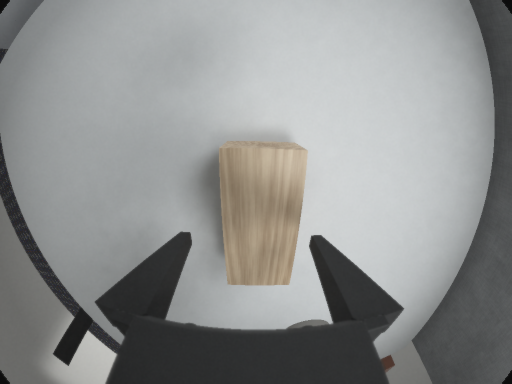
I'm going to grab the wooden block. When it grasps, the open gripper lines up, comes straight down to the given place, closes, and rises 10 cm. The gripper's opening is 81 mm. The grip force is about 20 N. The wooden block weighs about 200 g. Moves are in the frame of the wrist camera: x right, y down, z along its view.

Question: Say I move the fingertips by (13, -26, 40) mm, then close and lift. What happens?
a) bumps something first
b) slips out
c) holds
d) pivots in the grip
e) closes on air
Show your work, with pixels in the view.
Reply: Open fingertips: (220, 197) and (312, 199)
Their height above the table: 19 mm
Way in: clear.
The fingers overlap it by 25 mm from their tips.
Width at the pads: 59 mm
Once gripped, the pads press on it head-on.
Weight: about 200 g
Center of mass: (260, 217), 17 mm horizontally from the middle of where it's gripped
The pads can hold that.
Answer: c

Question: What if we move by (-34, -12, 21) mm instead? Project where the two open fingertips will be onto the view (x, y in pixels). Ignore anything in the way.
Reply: (161, 215) and (260, 220)

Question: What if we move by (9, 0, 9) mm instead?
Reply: (207, 235) and (319, 237)

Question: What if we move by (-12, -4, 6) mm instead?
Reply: (178, 229) and (291, 233)

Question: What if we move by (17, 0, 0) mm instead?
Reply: (215, 238) and (333, 239)
